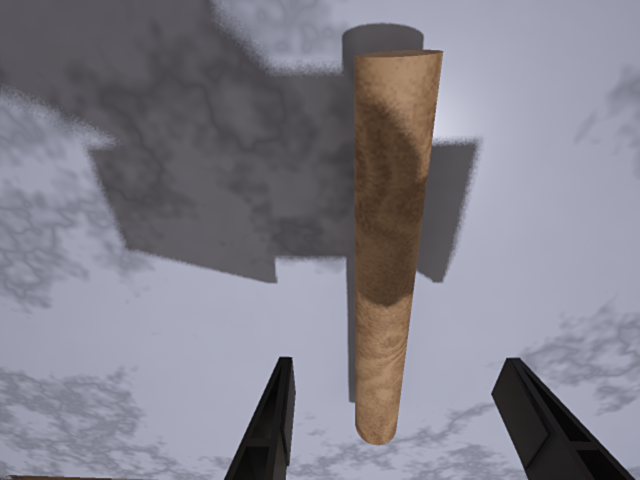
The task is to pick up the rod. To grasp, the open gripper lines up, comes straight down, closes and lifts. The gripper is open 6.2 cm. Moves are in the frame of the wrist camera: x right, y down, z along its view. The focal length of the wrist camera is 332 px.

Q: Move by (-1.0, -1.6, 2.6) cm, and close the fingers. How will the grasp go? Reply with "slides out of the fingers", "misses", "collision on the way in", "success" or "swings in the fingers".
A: success

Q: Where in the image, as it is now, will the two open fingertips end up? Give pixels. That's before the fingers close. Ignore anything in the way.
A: (272, 306) and (434, 306)

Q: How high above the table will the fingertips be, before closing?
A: 1.2 cm
